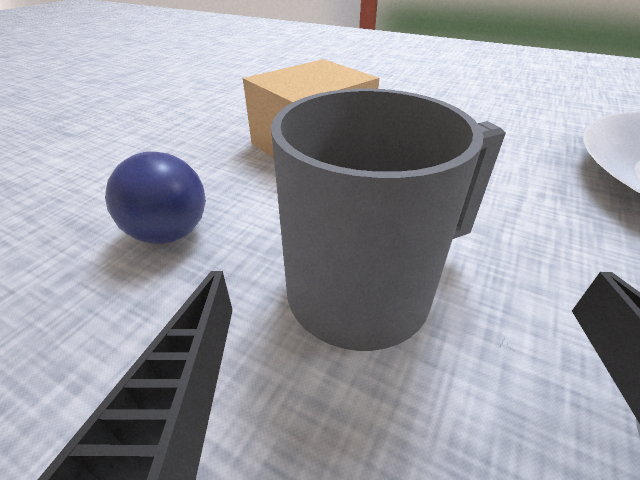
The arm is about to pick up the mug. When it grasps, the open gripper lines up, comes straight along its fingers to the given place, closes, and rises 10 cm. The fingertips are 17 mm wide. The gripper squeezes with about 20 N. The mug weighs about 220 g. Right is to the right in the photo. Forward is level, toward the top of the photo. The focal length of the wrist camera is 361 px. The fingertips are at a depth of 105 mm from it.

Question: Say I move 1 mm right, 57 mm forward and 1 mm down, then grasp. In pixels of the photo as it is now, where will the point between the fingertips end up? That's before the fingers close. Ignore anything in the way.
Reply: (382, 187)

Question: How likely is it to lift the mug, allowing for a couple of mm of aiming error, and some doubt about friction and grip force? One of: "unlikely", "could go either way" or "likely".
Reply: likely

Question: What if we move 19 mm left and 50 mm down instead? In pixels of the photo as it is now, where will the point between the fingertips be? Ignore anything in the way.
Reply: (336, 377)

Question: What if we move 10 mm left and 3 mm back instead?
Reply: (371, 300)

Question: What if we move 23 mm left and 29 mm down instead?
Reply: (326, 348)
